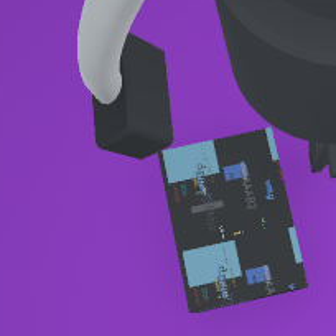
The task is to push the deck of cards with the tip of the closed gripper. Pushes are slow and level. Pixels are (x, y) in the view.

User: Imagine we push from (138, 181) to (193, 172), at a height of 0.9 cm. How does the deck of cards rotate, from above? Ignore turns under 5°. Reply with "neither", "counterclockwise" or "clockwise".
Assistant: clockwise
